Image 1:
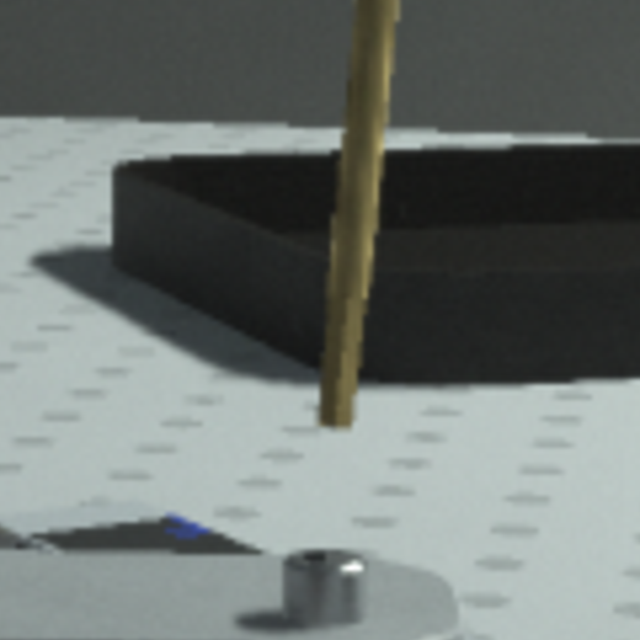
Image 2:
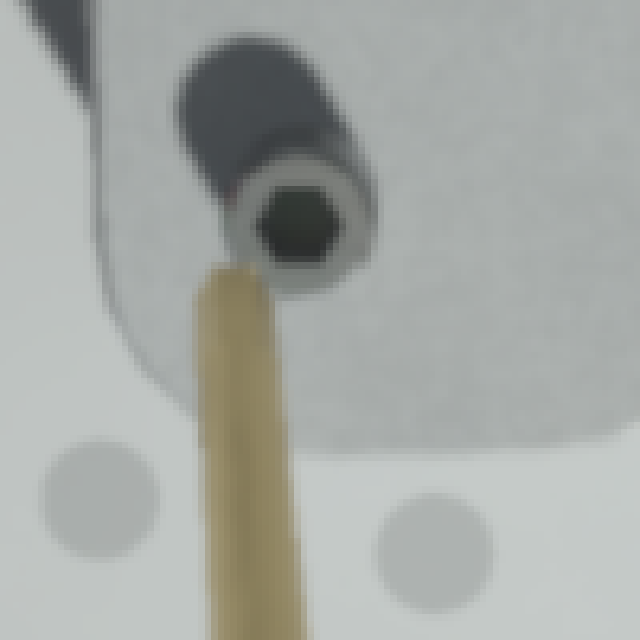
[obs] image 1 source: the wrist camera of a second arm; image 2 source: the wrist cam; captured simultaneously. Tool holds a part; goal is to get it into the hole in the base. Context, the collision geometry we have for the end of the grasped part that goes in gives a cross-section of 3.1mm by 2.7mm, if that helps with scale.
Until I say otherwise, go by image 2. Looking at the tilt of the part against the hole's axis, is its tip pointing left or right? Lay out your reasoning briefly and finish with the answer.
Tip at (233, 297)
30 mm back along its center line: (255, 587)
If it were straight, that would be at (181, 531)
The difference has a component of 73.5 px right
At about 31.33 px/mm, that's 73.5 / 31.33 = 2.3 mm
Its rear end leans asin(2.3 / 30) = 4° that way, so its tip points left
=> left
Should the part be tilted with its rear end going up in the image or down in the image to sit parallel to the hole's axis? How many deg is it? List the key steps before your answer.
Tip at (233, 297)
30 mm back along its center line: (255, 587)
If it were straight, that would be at (181, 531)
The difference has a component of 58.3 px down in the image
At about 31.49 px/mm, that's 58.3 / 31.49 = 1.9 mm
Its rear end leans asin(1.9 / 30) = 4° that way, so its tip points up in the image
=> 4 degrees up
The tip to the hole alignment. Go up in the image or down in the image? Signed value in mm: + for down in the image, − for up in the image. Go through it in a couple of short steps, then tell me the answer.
Tip at (233, 297), hole at (299, 226)
Gap along the axis ≈ 10.9 mm
Pushed straight in, it lands at (247, 233)
Its miss has a component of 7.4 px down in the image
Scale that way ≈ 23.89 px/mm
Offset = 7.4 / 23.89 = 0.3 mm
=> -0.3
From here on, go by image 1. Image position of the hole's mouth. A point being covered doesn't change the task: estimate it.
(325, 557)
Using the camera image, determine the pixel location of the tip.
(334, 426)
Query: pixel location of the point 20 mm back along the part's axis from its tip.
(360, 162)
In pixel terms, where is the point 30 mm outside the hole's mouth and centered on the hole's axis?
(339, 171)
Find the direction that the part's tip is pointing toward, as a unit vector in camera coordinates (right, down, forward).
[-0.08, 0.96, 0.27]
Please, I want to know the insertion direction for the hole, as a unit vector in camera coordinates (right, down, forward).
[-0.01, 0.94, 0.34]
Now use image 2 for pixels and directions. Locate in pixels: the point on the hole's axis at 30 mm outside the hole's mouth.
(265, 425)
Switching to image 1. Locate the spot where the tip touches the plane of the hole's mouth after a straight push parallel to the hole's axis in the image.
(329, 564)
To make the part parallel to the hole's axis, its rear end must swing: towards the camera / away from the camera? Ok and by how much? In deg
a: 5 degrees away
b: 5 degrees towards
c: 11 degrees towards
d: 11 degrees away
b
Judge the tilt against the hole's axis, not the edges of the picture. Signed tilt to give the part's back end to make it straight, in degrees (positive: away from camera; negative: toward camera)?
-5°
